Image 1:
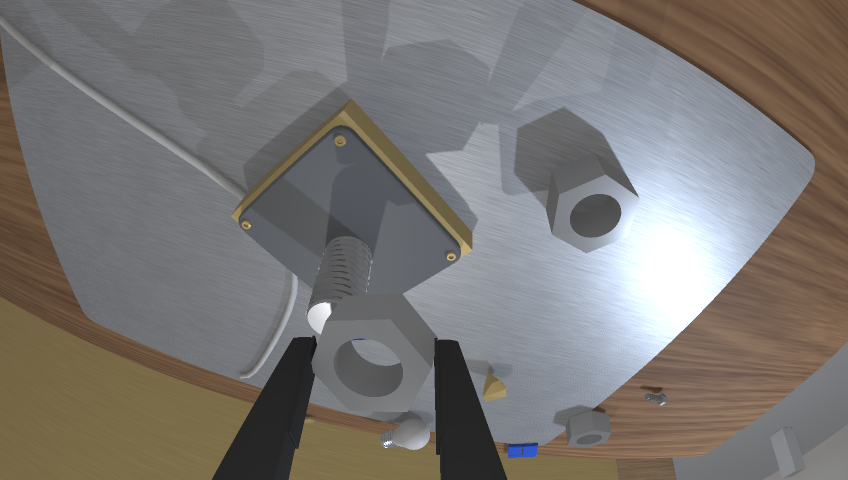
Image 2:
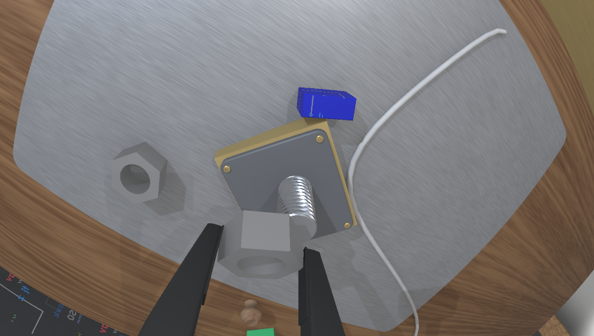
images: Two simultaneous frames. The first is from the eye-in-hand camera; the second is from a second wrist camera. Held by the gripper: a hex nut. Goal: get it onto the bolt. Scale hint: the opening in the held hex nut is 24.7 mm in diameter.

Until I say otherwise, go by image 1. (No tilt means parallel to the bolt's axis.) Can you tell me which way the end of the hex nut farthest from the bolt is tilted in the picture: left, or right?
Left

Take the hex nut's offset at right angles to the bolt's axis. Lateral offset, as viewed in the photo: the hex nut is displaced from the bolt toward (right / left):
Right

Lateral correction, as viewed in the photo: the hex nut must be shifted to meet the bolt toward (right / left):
Left

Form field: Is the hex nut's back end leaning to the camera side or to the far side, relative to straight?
The back end leans 16.7° to the camera side.

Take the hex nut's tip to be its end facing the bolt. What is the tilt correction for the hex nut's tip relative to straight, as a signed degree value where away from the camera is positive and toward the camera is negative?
-16.7°
